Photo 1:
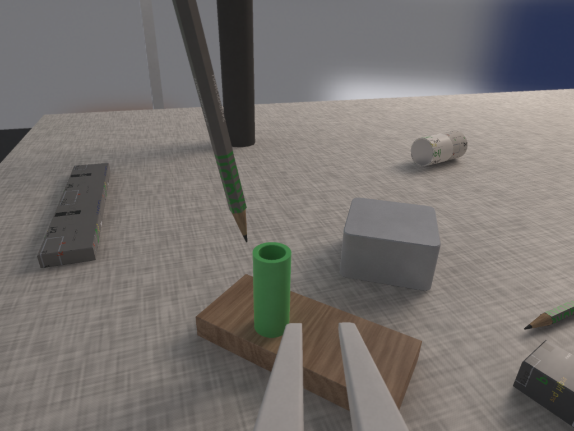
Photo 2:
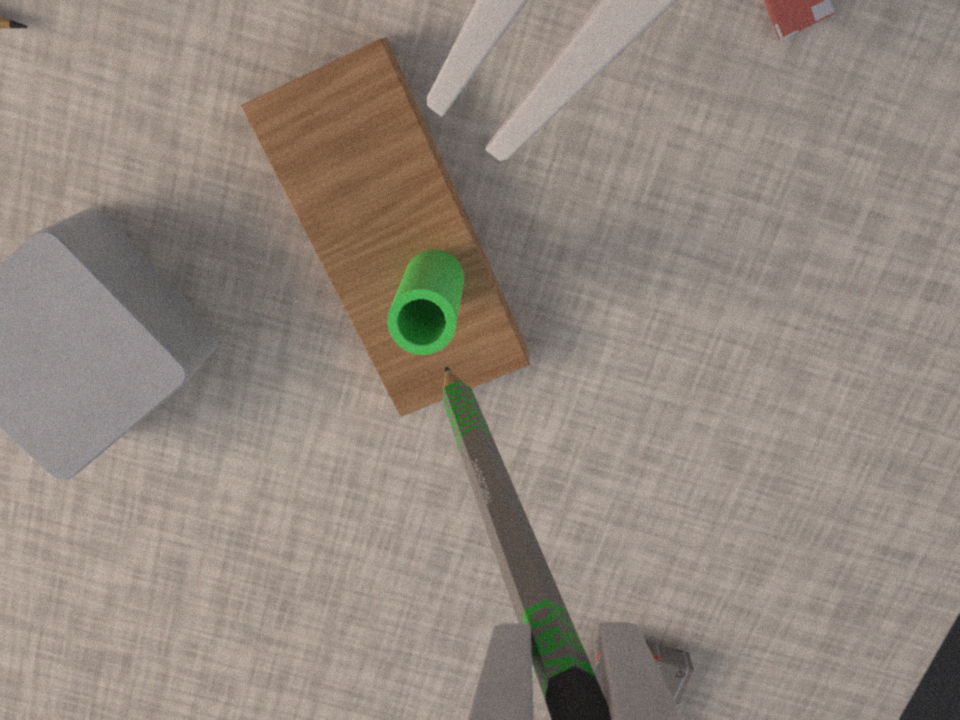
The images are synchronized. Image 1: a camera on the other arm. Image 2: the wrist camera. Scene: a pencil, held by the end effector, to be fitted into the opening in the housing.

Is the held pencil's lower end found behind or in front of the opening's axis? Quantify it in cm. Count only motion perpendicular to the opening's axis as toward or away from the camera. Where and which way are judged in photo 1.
Behind, 0.67 cm
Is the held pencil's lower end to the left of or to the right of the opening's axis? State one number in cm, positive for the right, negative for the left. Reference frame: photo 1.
-1.16
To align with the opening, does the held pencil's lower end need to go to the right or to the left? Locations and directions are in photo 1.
Right
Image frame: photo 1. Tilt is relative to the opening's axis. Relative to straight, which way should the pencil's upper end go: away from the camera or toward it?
Its upper end should go away from the camera.
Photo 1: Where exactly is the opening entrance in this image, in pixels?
x=271, y=252
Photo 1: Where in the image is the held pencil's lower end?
x=246, y=241
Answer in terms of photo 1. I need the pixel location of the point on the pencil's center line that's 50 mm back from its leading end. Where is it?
x=221, y=143
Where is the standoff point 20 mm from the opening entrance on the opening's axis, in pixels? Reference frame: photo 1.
x=272, y=213
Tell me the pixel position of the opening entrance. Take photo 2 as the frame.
x=421, y=322
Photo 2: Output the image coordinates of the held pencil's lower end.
x=446, y=367
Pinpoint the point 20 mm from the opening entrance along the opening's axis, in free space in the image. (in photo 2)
x=414, y=348
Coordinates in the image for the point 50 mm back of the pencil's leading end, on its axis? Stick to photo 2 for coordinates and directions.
x=478, y=451
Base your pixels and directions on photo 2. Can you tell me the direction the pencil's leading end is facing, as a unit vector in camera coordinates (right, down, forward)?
[-0.17, -0.35, 0.92]
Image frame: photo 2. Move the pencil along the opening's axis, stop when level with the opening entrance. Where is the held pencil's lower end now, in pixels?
x=446, y=365
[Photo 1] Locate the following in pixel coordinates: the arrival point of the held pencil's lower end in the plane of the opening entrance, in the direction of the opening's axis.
x=246, y=244
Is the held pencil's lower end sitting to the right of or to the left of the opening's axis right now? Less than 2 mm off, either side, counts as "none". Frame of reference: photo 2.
Right
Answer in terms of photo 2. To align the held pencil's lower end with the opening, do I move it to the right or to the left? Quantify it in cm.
Left, 0.89 cm
